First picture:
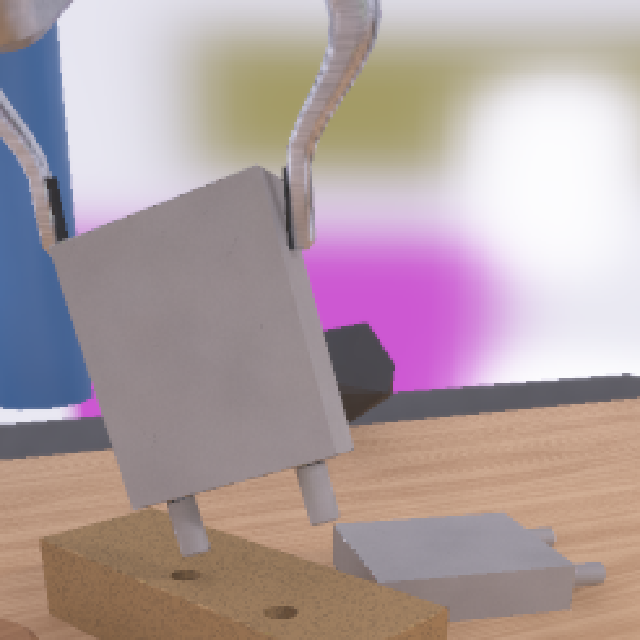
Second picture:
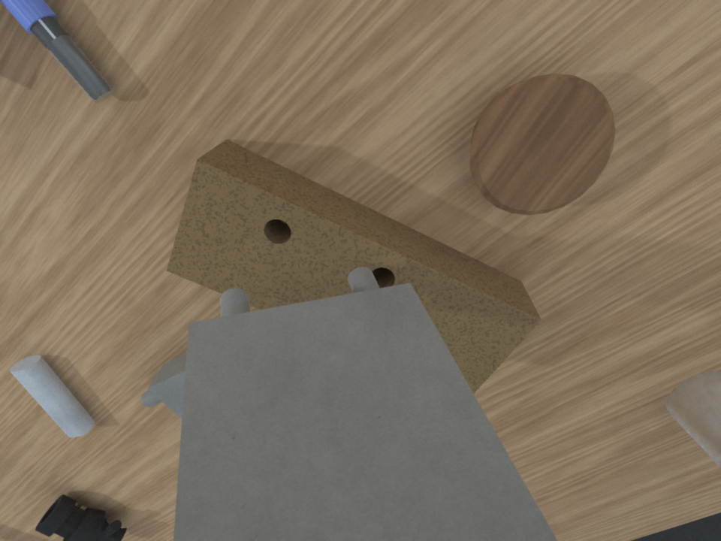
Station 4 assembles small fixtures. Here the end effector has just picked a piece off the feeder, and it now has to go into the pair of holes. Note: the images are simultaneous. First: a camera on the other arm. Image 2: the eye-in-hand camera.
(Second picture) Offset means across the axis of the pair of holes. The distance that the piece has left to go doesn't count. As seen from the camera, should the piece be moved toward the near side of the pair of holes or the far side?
near
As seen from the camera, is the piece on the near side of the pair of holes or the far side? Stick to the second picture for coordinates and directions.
far
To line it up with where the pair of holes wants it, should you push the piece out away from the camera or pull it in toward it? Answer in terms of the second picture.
Pull in
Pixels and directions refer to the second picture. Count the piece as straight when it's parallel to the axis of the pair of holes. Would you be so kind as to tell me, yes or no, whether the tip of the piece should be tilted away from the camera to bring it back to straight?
Yes
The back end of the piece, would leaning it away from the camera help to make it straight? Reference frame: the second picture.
No
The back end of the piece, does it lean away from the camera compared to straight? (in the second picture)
Yes
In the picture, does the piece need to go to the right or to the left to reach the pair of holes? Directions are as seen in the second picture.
It needs to go to the right.
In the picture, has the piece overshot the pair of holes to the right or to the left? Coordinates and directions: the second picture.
It has overshot to the left.
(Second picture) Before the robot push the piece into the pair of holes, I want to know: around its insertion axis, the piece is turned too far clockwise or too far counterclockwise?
Too far counterclockwise
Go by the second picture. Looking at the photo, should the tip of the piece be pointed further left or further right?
It should be pointed further right.
